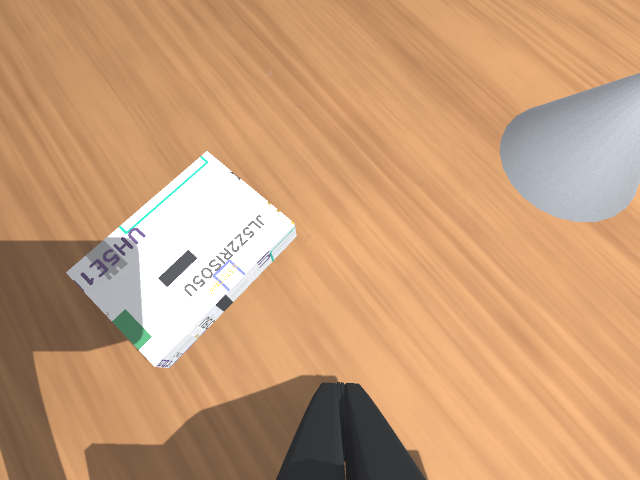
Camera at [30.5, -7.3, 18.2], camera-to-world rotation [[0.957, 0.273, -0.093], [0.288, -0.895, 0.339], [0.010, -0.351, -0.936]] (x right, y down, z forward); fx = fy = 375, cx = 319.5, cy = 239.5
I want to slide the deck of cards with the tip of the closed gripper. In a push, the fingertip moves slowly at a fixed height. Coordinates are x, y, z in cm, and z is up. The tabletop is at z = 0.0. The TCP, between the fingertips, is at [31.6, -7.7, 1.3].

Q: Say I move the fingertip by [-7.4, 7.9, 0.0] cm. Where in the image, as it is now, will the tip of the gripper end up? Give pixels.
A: [240, 190]

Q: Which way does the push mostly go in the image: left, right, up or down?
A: up

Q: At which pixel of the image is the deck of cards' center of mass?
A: [189, 253]

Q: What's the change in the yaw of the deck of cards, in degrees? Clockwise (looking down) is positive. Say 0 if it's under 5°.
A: -42

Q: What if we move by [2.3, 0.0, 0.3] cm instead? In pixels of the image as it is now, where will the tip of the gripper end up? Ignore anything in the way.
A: [393, 414]

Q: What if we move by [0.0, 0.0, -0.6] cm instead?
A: [338, 396]
